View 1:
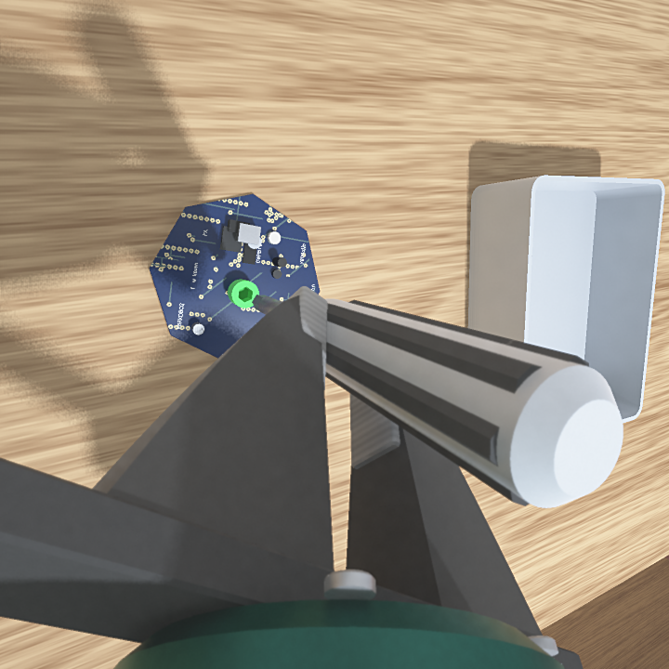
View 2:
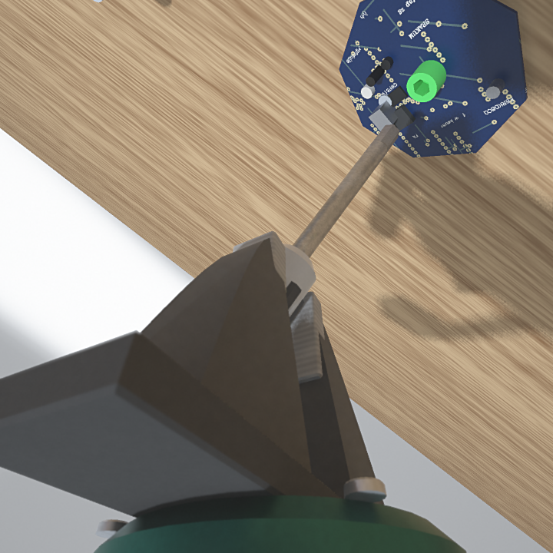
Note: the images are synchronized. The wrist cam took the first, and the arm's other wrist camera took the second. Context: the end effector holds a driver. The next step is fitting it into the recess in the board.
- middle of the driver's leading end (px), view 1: (259, 302)
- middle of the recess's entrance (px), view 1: (245, 294)
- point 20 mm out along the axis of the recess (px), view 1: (258, 299)
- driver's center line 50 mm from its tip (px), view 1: (308, 323)
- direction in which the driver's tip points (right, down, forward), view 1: [-0.42, -0.16, 0.89]
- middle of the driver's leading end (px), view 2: (392, 130)
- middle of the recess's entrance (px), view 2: (421, 87)
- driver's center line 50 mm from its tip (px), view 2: (316, 230)
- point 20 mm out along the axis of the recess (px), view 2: (397, 119)
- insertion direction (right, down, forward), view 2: [0.57, -0.74, 0.36]
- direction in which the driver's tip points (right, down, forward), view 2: [0.57, -0.74, 0.36]
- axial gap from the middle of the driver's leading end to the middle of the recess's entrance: 25.8 mm
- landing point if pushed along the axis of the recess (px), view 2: (423, 89)
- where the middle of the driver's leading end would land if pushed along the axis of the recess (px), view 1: (243, 294)
